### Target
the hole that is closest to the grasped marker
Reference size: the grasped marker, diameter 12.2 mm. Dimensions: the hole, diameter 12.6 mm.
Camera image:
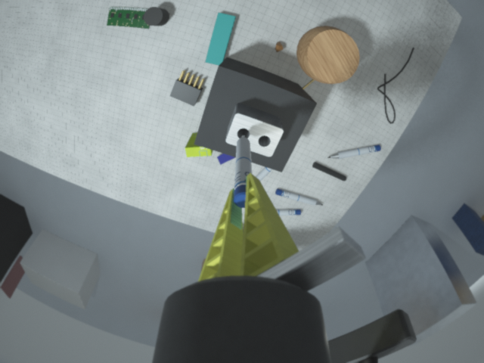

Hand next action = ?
It's lined up and straight, so slide it straight in.
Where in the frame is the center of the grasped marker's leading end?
(243, 135)
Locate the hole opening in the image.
(243, 134)
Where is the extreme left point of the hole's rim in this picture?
(236, 133)
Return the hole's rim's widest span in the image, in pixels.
13 px
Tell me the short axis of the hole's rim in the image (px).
12 px
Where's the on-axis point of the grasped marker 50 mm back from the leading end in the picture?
(243, 159)
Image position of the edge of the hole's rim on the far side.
(243, 139)
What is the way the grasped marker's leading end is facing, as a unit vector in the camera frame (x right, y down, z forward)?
[0.00, -0.55, 0.84]
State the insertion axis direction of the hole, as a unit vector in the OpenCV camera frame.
[0.02, -0.57, 0.82]
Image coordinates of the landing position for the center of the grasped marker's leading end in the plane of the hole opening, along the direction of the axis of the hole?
(243, 134)
